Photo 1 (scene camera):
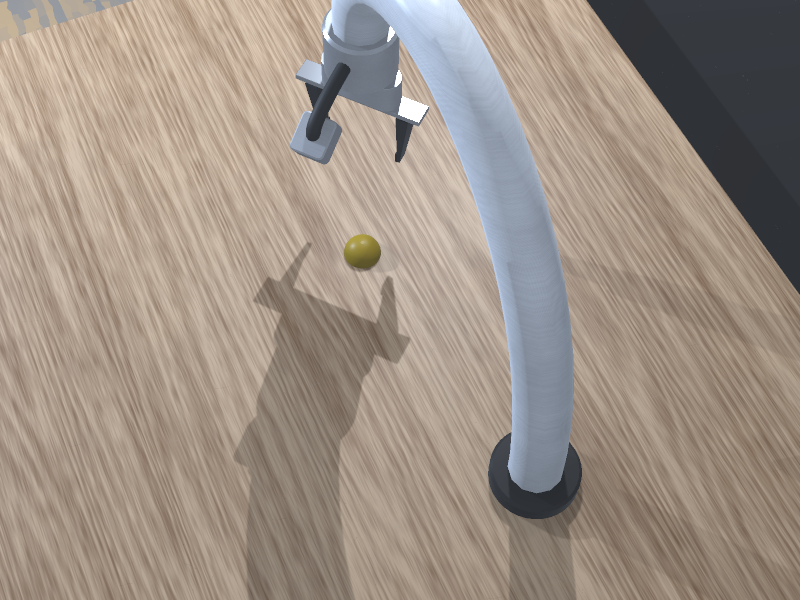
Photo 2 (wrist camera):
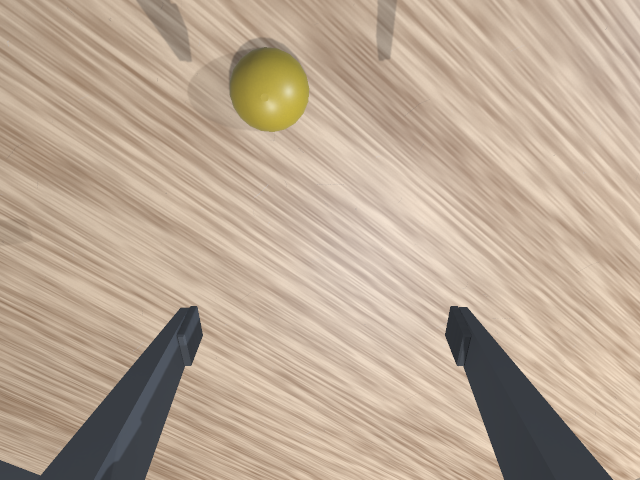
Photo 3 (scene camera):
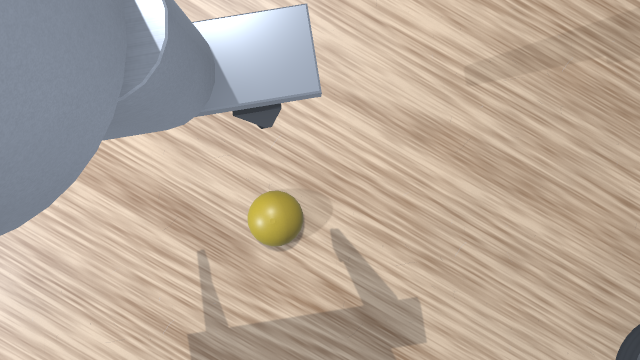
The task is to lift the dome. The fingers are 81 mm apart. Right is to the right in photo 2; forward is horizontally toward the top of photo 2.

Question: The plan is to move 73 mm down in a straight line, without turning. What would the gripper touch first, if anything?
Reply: Nothing
